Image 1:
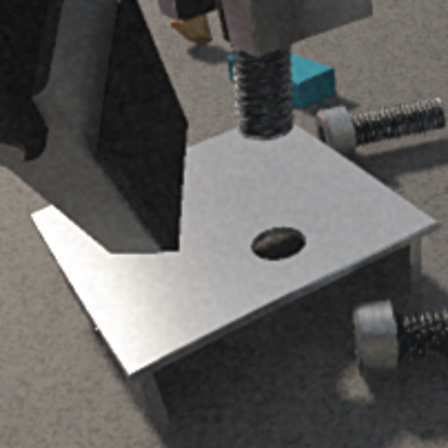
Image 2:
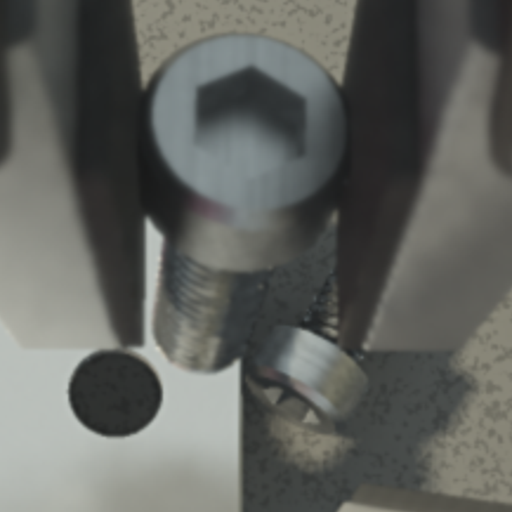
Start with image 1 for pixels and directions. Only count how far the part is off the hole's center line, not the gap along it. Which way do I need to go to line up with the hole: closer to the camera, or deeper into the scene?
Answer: Deeper into the scene.
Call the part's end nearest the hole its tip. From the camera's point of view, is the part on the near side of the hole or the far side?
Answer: The near side.
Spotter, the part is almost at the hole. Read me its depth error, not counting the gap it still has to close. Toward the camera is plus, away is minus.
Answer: +9.8 mm
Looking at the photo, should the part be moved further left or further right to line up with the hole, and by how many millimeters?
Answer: Further left, 0.7 mm
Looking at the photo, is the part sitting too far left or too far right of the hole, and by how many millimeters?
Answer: Too far right, 0.7 mm
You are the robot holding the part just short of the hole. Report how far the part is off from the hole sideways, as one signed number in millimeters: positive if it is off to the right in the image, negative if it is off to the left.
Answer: +0.7 mm
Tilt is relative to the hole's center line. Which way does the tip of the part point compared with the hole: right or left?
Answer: Left
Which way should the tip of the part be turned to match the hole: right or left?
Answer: Right
